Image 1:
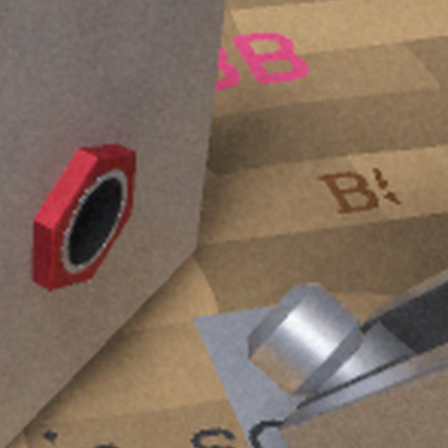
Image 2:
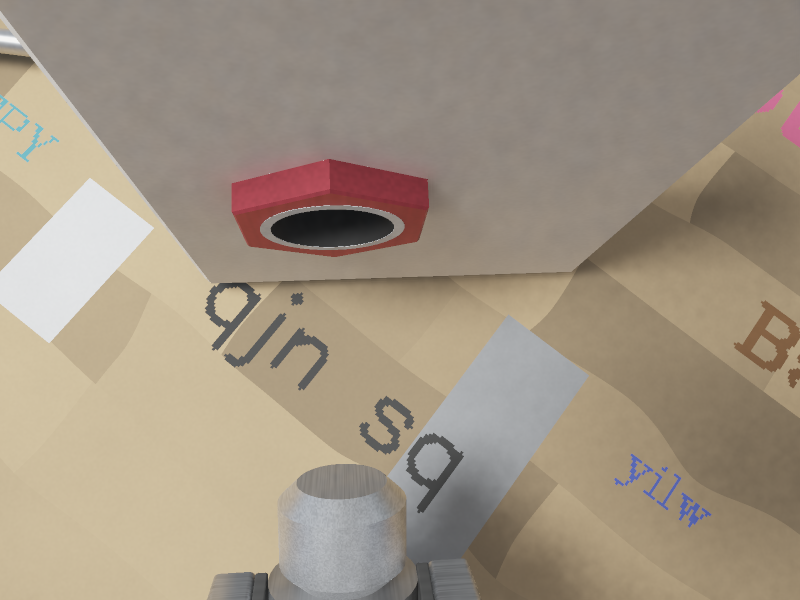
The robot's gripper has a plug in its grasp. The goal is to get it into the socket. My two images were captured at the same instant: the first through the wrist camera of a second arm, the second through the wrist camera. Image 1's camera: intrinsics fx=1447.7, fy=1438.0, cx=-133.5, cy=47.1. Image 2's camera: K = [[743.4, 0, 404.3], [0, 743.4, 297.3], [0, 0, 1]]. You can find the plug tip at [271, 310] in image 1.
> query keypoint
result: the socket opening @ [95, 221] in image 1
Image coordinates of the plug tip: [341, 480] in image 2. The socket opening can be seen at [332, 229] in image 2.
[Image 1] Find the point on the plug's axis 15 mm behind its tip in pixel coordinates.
[341, 371]
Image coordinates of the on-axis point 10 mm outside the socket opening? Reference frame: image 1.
[141, 245]
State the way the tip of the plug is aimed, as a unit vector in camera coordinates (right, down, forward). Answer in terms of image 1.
[-0.70, -0.64, 0.31]
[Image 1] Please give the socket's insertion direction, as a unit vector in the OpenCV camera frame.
[-0.75, -0.36, 0.55]
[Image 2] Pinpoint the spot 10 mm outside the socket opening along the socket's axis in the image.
[335, 295]
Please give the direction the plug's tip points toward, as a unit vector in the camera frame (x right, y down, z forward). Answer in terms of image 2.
[0.00, -0.99, -0.15]
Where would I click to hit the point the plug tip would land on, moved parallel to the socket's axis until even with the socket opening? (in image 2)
[333, 229]
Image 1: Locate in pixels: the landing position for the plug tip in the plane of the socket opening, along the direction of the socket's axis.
[95, 220]
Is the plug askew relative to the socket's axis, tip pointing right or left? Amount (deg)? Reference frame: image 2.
right, 1 deg
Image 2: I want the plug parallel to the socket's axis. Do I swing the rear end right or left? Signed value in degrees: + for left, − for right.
-1
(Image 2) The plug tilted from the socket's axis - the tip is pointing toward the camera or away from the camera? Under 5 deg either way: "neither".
toward
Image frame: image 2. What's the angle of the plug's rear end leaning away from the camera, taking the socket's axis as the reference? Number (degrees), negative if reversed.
+21
